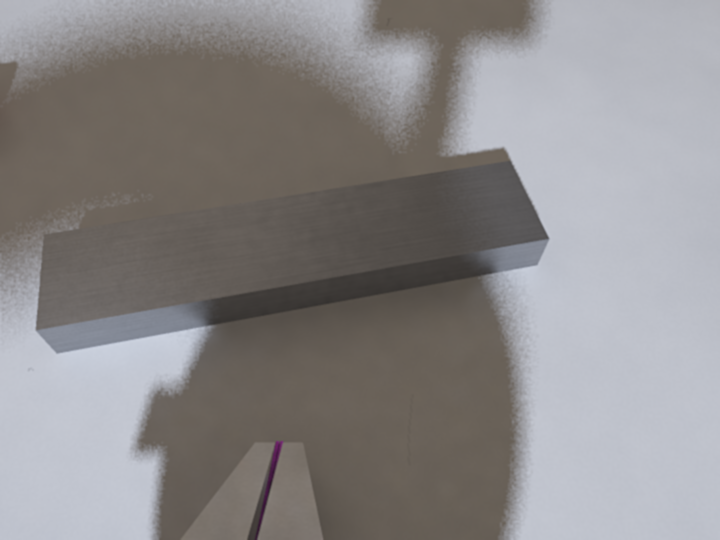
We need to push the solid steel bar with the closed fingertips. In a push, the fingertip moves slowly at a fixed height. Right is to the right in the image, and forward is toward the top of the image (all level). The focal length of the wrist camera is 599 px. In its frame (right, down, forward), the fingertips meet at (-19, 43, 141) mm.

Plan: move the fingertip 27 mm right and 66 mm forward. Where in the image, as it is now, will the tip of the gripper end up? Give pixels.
(387, 231)

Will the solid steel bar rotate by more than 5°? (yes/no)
yes
